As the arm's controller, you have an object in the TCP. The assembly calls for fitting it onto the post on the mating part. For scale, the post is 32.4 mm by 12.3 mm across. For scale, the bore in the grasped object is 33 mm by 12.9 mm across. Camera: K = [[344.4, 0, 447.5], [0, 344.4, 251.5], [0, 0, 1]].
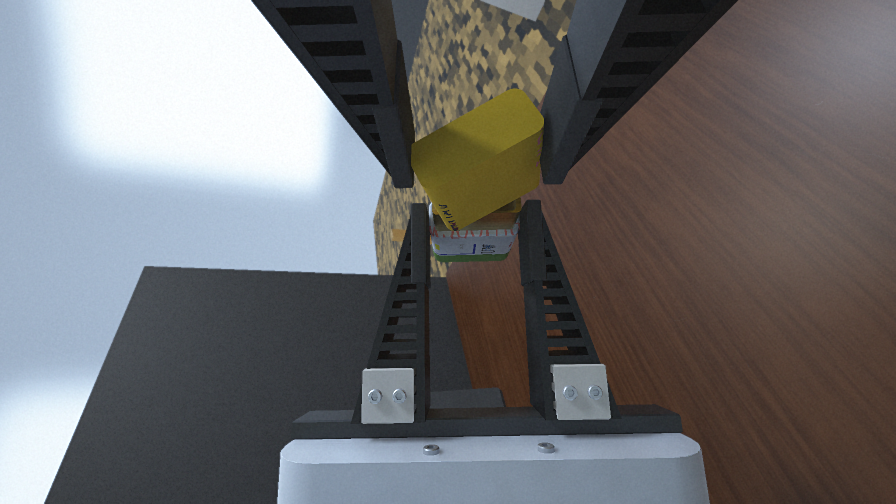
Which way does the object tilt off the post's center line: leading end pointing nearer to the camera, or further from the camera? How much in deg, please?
Further, 3°

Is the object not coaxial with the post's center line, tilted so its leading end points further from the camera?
Yes

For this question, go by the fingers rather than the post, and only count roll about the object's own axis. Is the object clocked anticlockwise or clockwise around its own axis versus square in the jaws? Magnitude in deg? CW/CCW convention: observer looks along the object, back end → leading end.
Anticlockwise, 25°

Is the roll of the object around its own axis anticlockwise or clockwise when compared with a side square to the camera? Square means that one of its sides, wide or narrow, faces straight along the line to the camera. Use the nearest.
Anticlockwise

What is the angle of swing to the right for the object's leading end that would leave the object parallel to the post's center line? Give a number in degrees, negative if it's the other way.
-10

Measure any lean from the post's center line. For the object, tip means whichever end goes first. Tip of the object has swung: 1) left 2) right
2

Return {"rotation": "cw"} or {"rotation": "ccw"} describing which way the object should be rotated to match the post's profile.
{"rotation": "cw"}

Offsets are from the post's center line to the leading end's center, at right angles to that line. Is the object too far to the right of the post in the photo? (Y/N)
Y

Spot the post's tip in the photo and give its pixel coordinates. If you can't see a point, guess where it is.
(476, 198)

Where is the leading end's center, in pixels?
(486, 192)

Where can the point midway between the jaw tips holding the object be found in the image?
(476, 157)

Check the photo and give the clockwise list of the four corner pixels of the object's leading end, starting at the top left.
(432, 199), (520, 150), (543, 184), (450, 234)

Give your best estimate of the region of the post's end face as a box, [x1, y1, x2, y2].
[431, 181, 522, 214]

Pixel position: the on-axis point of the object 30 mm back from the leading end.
(474, 142)

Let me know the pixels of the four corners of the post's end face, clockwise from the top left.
(431, 184), (519, 181), (522, 212), (431, 214)

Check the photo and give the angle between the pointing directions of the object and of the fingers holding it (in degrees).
13°

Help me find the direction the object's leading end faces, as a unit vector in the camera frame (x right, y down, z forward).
[0.21, 0.29, 0.93]

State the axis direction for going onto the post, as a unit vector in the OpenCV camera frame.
[0.03, 0.31, 0.95]

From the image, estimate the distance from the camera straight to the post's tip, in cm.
12.8 cm

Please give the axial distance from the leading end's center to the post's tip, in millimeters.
4.6 mm
